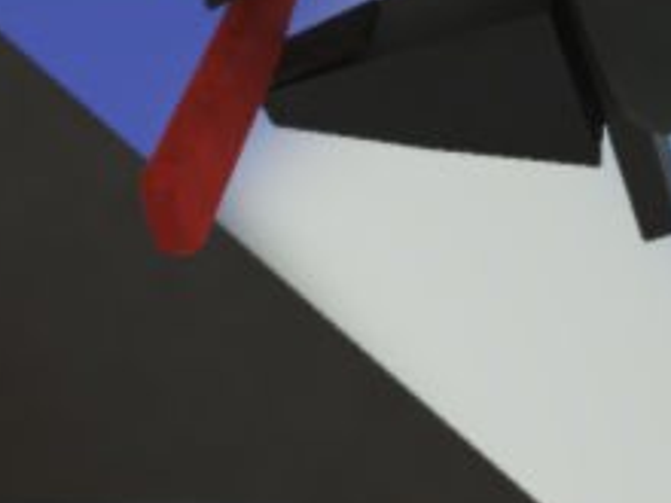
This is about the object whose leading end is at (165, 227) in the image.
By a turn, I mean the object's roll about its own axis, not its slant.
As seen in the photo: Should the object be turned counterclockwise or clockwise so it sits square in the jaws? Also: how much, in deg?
13 degrees counterclockwise
